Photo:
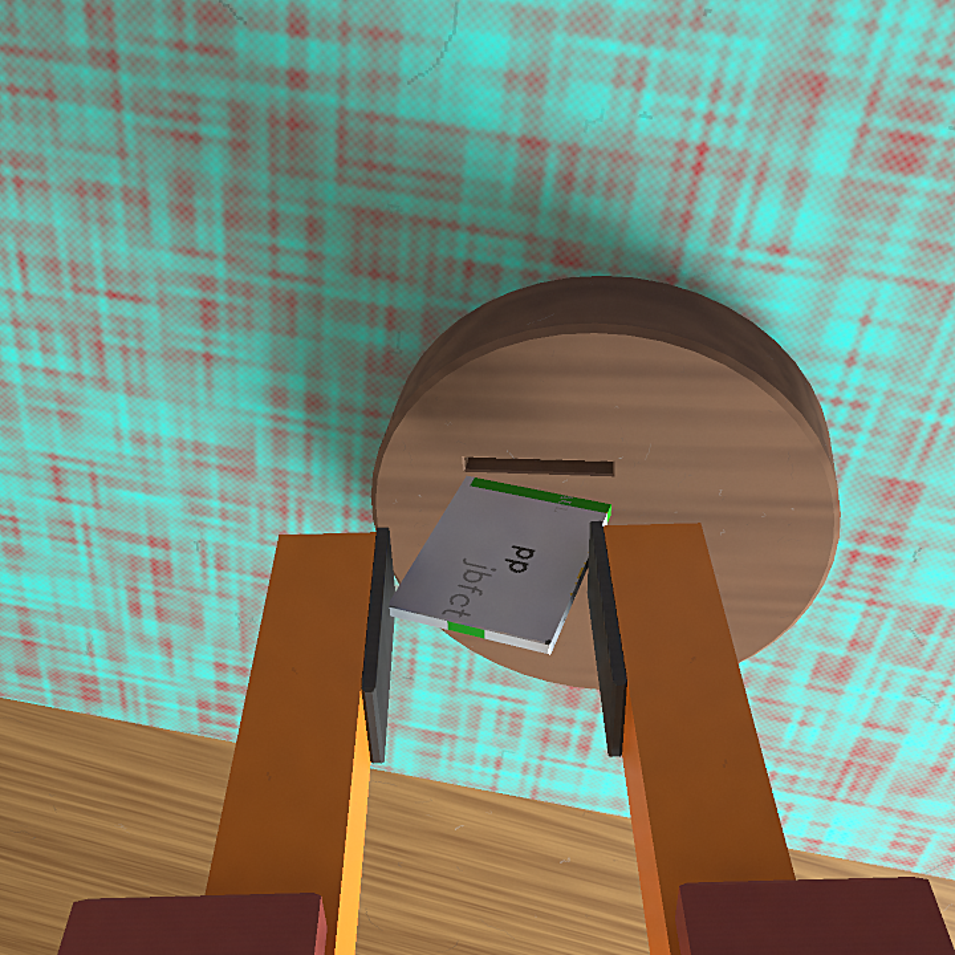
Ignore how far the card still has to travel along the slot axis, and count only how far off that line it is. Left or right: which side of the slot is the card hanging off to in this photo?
right

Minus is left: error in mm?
0.8 mm

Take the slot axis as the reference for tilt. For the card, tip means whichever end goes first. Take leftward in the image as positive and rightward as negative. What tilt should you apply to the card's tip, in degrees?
11°

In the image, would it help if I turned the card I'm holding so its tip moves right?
No

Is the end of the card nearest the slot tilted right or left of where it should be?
right

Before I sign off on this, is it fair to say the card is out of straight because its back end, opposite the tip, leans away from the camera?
Yes

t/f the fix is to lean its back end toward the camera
true

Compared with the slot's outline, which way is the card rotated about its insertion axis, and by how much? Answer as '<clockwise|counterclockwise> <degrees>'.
clockwise 3

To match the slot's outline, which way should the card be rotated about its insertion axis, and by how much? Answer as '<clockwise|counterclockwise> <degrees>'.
counterclockwise 3

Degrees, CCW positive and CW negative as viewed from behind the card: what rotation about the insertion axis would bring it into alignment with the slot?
3°
